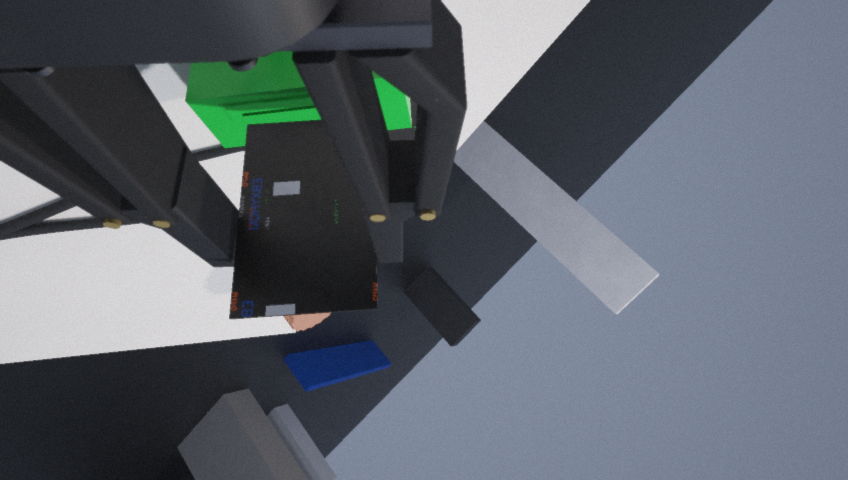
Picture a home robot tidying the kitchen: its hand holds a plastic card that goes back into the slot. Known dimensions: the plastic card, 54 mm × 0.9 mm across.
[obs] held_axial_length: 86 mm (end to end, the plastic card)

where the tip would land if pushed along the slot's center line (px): [310, 107]
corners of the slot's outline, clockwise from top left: [241, 113], [363, 99], [363, 102], [243, 116]
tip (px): [309, 120]
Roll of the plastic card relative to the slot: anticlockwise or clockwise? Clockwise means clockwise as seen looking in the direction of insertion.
clockwise
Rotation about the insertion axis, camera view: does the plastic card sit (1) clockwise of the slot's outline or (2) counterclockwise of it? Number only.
1
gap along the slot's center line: 7.0 mm
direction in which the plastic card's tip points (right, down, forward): [-0.07, -0.92, 0.40]
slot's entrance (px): [302, 108]
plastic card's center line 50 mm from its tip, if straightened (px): [306, 225]
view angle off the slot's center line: 52 deg
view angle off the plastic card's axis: 53 deg
